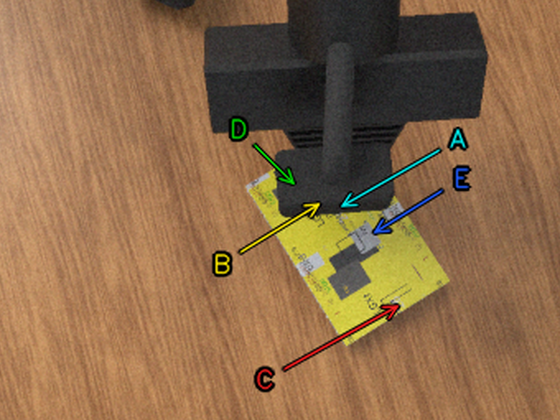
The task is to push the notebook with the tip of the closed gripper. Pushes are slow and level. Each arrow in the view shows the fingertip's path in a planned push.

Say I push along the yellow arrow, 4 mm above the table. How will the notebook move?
It slides, and turns clockwise by about 30° (seen from above).

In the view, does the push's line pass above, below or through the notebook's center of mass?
Above it

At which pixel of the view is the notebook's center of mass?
(346, 234)

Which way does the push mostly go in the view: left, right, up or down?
right

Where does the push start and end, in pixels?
From (240, 252) to (318, 204)
